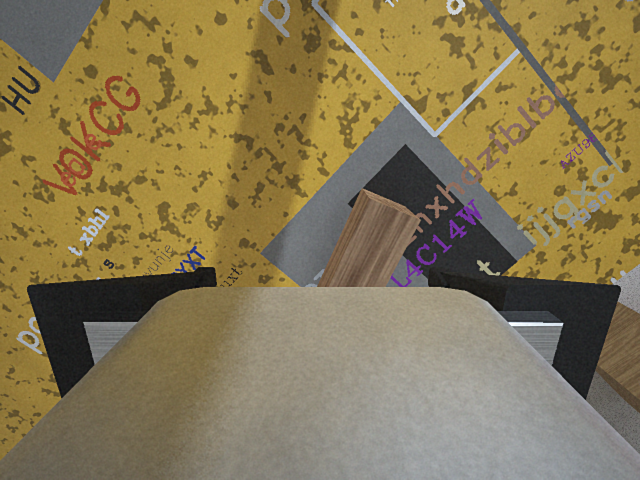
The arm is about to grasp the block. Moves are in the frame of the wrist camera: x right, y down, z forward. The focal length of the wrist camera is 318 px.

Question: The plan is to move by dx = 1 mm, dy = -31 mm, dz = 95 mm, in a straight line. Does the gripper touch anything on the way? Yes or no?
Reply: Yes
